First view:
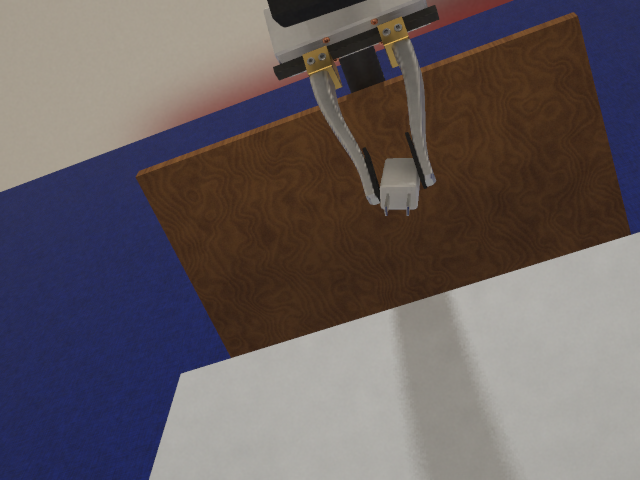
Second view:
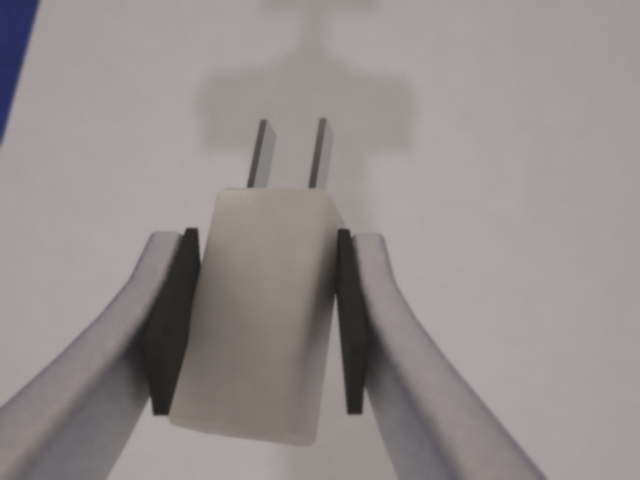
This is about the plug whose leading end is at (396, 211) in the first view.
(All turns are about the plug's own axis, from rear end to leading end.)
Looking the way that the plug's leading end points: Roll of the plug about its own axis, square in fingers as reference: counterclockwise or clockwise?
Counterclockwise
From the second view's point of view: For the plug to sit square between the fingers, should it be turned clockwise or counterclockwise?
Clockwise
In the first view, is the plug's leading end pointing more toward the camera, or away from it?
Toward
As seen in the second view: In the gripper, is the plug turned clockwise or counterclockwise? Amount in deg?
17° counterclockwise
